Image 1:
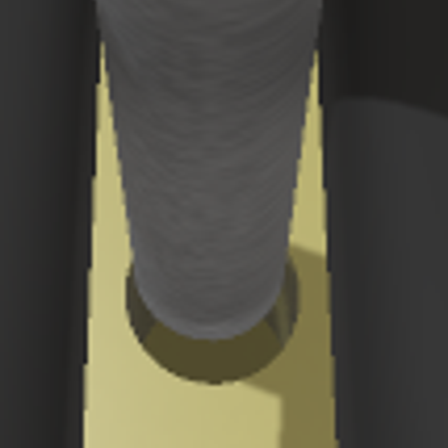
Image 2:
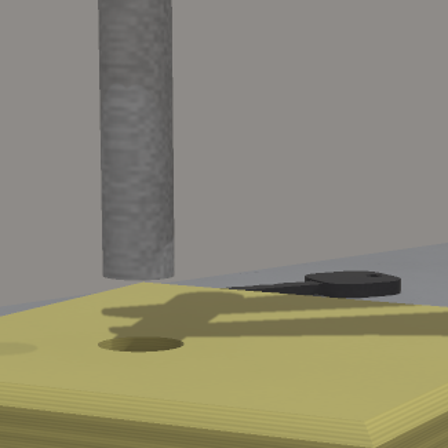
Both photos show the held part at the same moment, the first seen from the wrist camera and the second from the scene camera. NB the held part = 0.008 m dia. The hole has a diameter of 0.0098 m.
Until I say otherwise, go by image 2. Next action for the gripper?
It's lined up and straight, so slide it straight in.
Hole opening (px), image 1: (212, 293)
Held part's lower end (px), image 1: (209, 262)
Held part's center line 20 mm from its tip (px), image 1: (208, 175)
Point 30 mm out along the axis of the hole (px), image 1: (212, 168)
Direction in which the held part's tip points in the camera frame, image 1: [0.05, 0.43, 0.90]
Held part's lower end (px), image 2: (138, 275)
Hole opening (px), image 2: (141, 344)
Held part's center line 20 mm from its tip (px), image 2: (136, 96)
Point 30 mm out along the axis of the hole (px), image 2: (137, 78)
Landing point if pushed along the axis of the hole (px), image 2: (139, 344)
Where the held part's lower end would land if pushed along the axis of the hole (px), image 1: (209, 290)
